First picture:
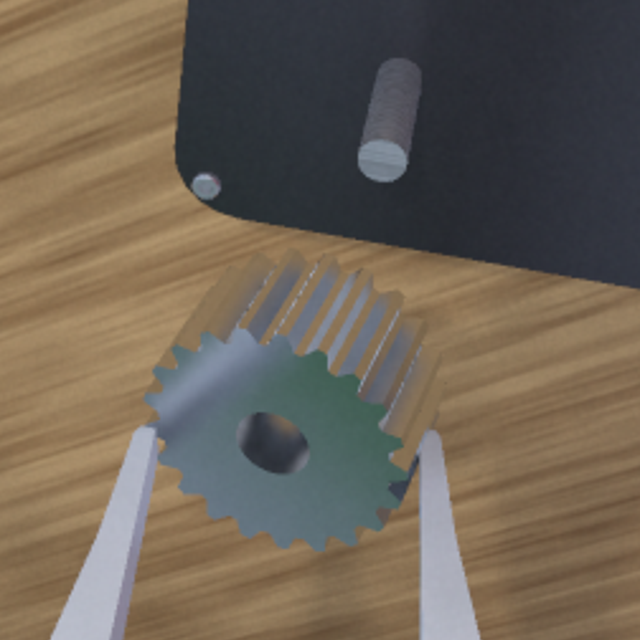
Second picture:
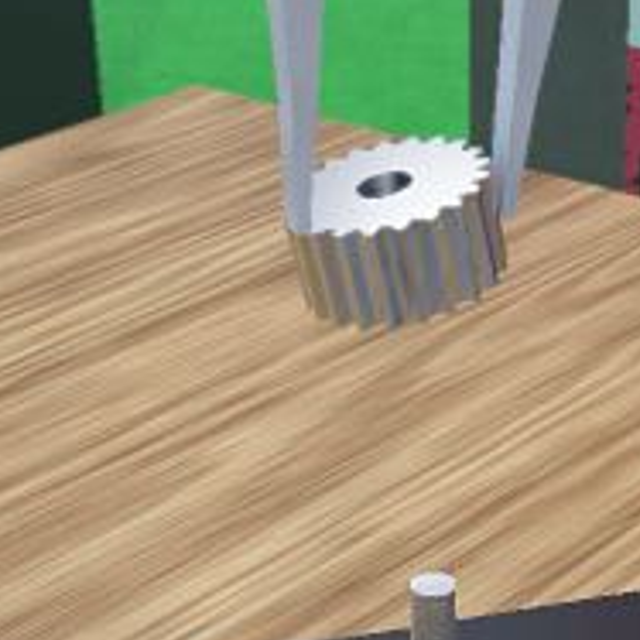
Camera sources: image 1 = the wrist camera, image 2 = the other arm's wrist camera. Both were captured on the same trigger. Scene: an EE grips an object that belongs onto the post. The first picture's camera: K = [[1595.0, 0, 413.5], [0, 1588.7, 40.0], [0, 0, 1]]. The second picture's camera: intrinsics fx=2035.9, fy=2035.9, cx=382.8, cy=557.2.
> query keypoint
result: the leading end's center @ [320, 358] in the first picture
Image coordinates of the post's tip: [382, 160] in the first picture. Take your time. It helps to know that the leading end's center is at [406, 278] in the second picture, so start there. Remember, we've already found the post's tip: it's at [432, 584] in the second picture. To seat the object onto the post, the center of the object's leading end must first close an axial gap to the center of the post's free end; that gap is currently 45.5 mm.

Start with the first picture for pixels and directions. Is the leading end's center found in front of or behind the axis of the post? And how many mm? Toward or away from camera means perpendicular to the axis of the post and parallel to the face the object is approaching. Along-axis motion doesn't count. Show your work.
The first picture: leading end at [320, 358], post at [382, 160]
The second picture: leading end at [406, 278], post at [432, 584]
Let g be the gap along the axis, d the offset away from the first picture's camera, and s the offset to the right in the first picture
s ≈ -2.2 mm
In the first picture it looks 21.6 mm out along the axis: 0.53 g + 0.85 d + 0.01 s = 21.6
In the second picture it looks 40.5 mm out along the axis: 0.86 g - 0.49 d + 0.11 s = 40.5
Solving: g = 45.7 mm, d = -3.0 mm
So: in front, 3.0 mm
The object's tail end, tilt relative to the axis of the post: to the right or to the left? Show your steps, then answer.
Leading end at [320, 358]
10 mm back along its center line: [285, 420]
If it were straight, that would be at [305, 422]
The difference has a component of 20.0 px to the left
At about 10.07 px/mm, that's 20.0 / 10.07 = 2.0 mm
Its tail end leans asin(2.0 / 10) = 12° that way, so its leading end points to the right
So: left
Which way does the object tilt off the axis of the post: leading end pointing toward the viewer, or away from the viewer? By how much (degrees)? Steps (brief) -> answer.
Leading end at [320, 358]
10 mm back along its center line: [285, 420]
If it were straight, that would be at [305, 422]
The difference has a component of 3.2 px away from the viewer
At about 7.71 px/mm, that's 3.2 / 7.71 = 0.4 mm
Its tail end leans asin(0.4 / 10) = 2° that way, so its leading end points toward the viewer
So: toward, 2 deg
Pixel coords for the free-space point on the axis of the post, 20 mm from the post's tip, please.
[364, 248]
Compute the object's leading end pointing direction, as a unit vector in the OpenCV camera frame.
[0.29, -0.44, 0.85]
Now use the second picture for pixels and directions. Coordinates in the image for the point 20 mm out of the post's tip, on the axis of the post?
[430, 458]
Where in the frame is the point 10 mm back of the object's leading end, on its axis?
[390, 210]
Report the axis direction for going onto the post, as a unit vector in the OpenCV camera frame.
[0.03, 0.87, 0.50]
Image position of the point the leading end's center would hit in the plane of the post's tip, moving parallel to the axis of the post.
[412, 575]
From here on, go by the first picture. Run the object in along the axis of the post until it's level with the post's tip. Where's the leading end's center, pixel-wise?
[370, 137]
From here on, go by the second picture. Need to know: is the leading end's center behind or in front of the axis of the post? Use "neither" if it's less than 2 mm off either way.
behind
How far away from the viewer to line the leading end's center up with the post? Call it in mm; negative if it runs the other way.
-2.6
